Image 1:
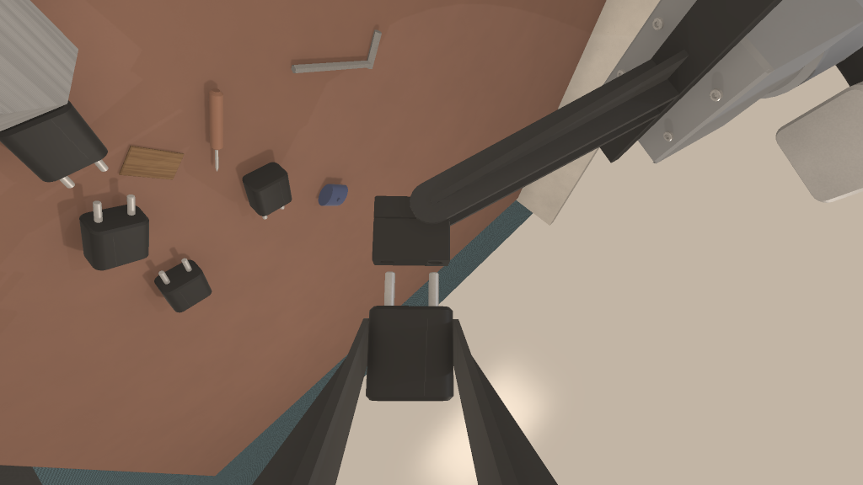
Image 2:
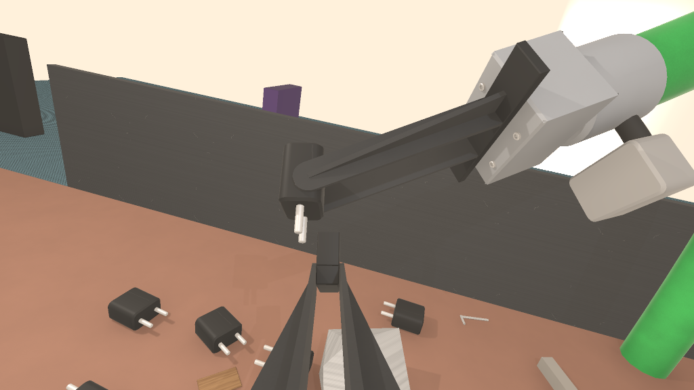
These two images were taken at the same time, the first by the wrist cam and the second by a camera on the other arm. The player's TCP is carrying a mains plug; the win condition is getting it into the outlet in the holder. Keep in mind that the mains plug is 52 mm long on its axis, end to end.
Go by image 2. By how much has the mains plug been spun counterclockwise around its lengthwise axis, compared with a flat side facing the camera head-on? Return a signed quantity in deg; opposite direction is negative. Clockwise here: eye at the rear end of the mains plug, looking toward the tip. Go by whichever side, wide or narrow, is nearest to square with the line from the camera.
-8
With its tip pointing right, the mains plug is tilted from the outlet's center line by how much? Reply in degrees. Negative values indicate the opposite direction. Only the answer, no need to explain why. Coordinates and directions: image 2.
0
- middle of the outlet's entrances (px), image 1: (411, 262)
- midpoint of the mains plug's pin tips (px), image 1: (412, 272)
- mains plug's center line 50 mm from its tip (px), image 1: (410, 393)
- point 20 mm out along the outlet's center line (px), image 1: (410, 313)
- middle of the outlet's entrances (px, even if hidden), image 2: (329, 240)
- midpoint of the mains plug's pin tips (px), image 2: (300, 237)
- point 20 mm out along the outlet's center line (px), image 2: (330, 206)
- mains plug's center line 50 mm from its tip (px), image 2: (305, 158)
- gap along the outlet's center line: 0.9 mm
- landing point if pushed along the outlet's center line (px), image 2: (300, 239)
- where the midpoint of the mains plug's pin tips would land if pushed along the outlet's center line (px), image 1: (412, 270)
